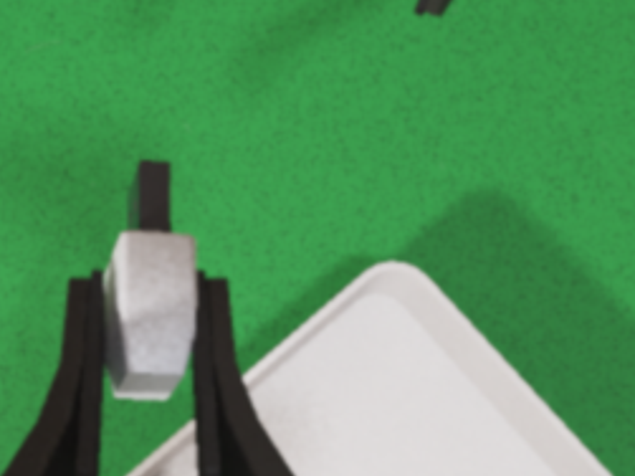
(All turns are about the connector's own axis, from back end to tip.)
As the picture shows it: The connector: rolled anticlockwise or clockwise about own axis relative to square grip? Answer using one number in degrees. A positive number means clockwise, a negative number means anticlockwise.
10

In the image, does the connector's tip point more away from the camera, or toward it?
away
